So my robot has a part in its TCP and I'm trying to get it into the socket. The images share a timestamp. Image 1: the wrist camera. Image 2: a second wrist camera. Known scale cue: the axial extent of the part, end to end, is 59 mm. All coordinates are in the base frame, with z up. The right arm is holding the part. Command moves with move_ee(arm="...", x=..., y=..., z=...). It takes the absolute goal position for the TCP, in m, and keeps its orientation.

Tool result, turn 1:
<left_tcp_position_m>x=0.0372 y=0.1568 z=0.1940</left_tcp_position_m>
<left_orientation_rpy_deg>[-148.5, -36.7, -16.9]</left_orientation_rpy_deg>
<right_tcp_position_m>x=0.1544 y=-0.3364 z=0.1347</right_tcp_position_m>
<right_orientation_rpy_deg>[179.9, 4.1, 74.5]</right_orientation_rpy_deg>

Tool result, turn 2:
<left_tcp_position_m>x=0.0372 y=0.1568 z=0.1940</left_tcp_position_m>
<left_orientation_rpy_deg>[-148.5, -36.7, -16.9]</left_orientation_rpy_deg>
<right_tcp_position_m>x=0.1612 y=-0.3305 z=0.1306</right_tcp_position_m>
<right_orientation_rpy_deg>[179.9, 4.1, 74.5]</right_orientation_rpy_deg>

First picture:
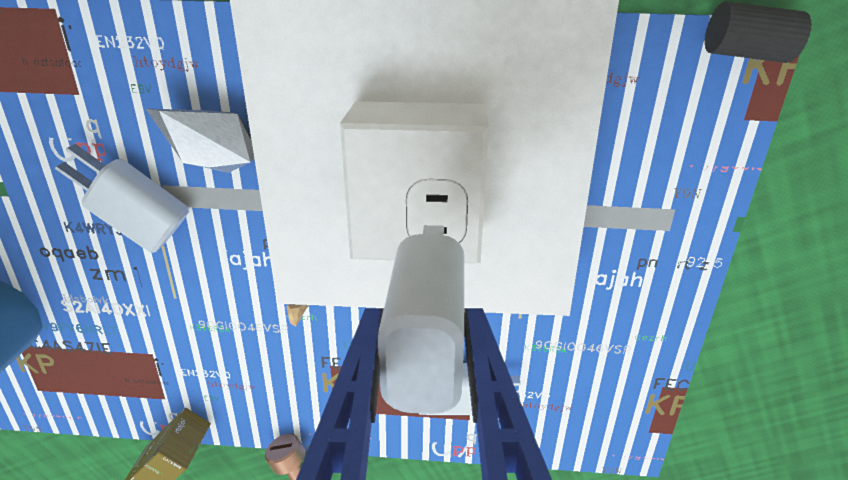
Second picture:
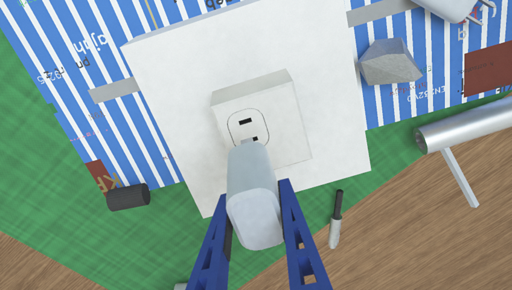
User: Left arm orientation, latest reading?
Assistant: [-148.5, -36.7, -16.9]
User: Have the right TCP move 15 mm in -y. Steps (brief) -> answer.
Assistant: Now at x=0.1612 y=-0.3305 z=0.1306
Move by x=0.0000 y=-0.0150 z=0.0000
x: 0.1612 + 0.0000 = 0.1612
y: -0.3305 - 0.0150 = -0.3455
z: 0.1306 + 0.0000 = 0.1306
=> move_ee(arm="right", x=0.1612, y=-0.3455, z=0.1306)
